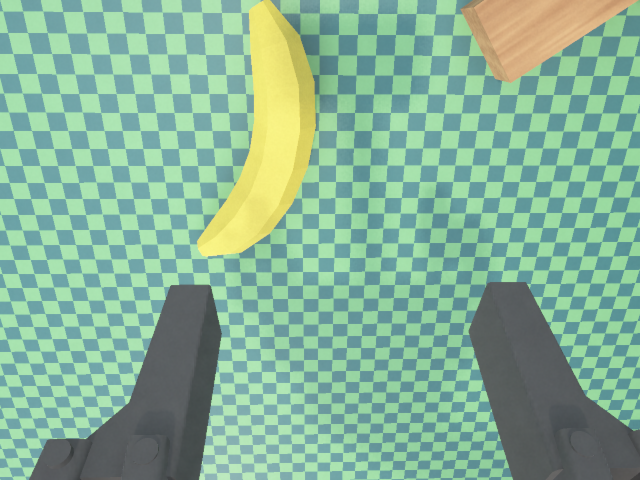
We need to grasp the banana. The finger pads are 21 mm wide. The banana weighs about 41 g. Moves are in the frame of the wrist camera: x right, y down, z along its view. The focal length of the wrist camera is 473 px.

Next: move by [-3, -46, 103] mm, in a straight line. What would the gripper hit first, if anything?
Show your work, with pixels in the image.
Path of the gripper's tip: [347, 310] to [329, 180]
Height above the table: 116 mm to 3 mm
After 91 mm, a finger hits the banana at [253, 214].
Answer: The banana

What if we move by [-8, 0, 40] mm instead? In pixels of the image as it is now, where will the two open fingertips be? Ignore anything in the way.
[219, 293] and [416, 291]

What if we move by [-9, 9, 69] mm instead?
[231, 306] and [398, 305]
